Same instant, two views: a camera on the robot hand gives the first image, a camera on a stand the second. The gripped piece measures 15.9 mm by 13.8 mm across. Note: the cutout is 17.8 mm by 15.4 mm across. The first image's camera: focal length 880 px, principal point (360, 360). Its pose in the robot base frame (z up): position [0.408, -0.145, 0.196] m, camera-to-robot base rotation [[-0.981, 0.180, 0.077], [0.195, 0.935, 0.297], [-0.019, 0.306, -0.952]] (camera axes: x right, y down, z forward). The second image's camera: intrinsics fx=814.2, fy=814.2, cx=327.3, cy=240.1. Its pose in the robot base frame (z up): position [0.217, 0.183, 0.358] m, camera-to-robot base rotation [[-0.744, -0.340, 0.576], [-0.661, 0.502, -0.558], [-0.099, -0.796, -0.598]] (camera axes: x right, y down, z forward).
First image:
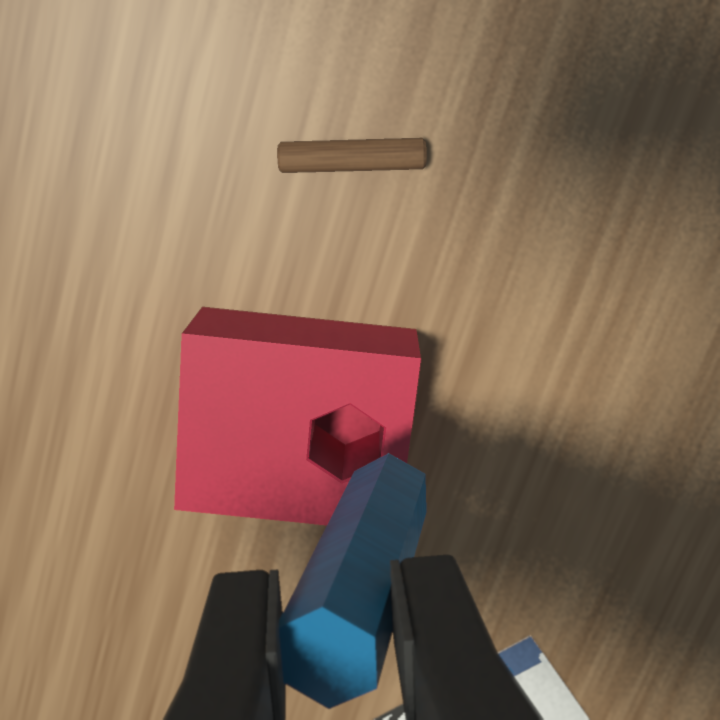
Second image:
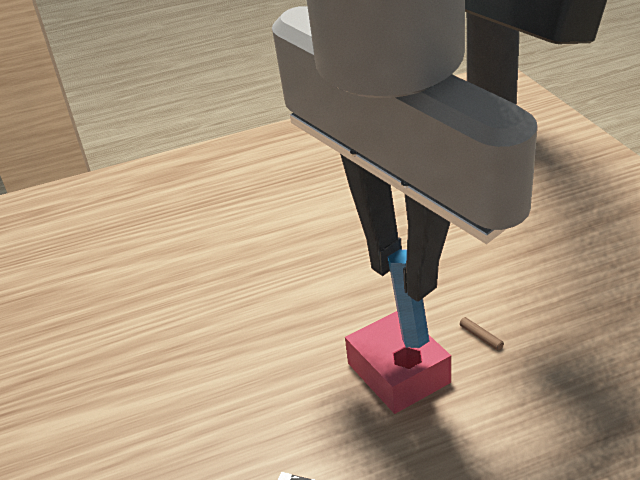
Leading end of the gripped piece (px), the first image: (390, 491)
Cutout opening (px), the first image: (346, 444)
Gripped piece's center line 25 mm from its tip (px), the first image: (365, 555)
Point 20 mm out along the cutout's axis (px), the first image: (342, 485)
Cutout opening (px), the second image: (407, 357)
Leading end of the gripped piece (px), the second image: (415, 340)
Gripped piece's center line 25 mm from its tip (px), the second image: (409, 302)
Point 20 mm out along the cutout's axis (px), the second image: (406, 331)
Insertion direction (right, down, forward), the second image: [0.10, 0.80, 0.60]
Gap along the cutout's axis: 0.0206 m
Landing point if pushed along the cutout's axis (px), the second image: (417, 366)
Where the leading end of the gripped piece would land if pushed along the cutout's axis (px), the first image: (388, 448)
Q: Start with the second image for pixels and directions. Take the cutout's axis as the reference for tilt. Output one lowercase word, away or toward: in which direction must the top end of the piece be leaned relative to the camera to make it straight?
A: toward
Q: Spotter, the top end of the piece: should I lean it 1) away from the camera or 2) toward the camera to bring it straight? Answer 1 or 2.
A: 2
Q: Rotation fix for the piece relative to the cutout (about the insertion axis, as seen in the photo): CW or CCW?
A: CW
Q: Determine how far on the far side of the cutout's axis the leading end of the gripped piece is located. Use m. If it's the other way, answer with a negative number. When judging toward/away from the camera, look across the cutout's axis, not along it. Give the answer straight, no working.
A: -0.0077
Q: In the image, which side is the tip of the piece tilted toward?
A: Right
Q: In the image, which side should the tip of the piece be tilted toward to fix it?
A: Left
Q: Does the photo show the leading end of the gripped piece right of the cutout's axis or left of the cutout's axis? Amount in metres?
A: 0.0051 m right
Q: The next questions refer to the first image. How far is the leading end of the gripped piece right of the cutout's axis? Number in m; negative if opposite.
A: 0.0092
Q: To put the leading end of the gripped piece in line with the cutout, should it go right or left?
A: Left
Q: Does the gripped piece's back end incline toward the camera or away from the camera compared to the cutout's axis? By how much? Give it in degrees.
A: 1.1° toward
